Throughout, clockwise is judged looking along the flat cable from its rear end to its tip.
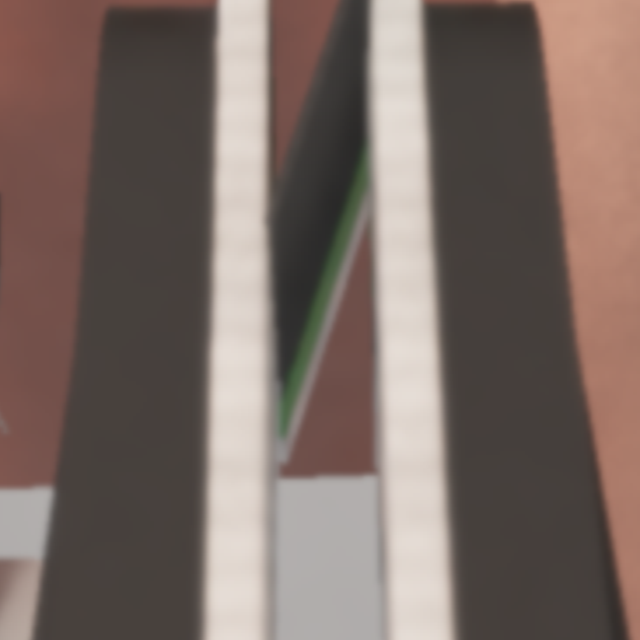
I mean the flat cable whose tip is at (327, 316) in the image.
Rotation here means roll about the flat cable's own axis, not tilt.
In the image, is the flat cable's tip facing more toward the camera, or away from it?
away
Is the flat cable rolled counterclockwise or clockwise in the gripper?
clockwise
